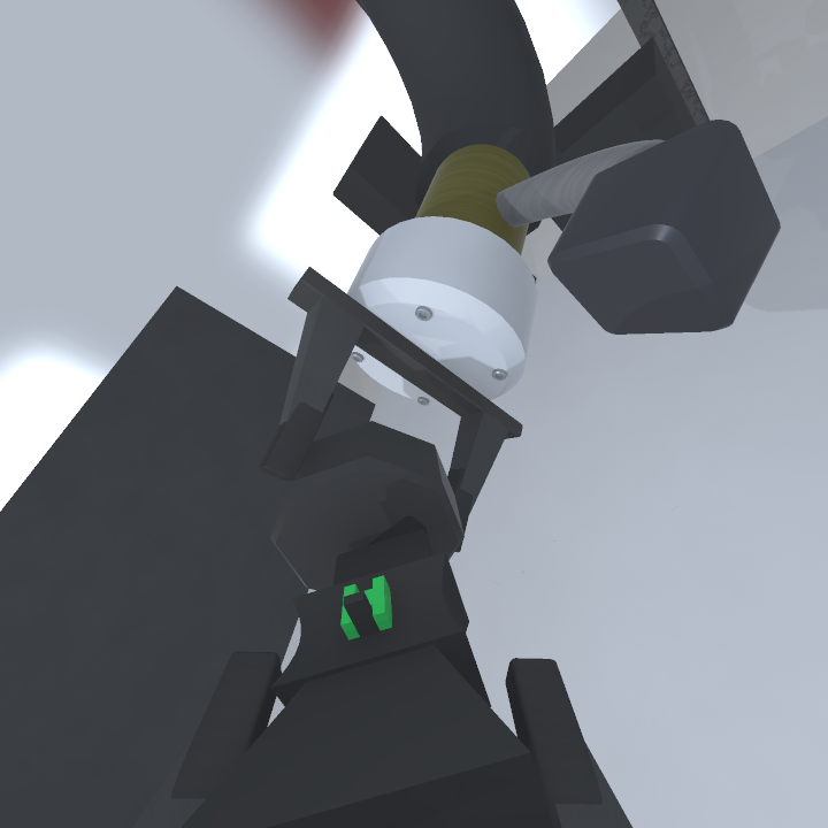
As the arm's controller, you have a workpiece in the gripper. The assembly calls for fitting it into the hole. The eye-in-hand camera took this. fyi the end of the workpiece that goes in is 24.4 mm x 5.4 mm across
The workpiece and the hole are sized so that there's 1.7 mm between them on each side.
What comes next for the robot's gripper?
Tilt the workpiece's tail end 2° left and 3° farther from the camera, pivoting on its tip. Twist it 26° counterclockwise, as seen from its tail end. Move the workpiece 3 mm farther from the camera. Then guide it straight in.
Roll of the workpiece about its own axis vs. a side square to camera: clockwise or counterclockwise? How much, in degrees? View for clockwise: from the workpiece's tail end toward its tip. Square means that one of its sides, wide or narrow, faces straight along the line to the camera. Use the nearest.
Counterclockwise, 17°
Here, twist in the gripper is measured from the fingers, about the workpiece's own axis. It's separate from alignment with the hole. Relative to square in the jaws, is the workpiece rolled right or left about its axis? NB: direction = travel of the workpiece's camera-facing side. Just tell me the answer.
Left
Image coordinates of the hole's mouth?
(383, 550)
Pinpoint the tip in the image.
(383, 548)
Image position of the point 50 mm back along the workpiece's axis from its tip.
(391, 803)
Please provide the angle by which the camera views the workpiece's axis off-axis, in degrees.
43°
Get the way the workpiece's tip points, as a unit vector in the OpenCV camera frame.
[-0.10, -0.38, 0.92]
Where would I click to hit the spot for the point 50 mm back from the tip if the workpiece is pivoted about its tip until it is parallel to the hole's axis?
(375, 814)
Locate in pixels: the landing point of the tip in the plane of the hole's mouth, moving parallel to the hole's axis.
(383, 543)
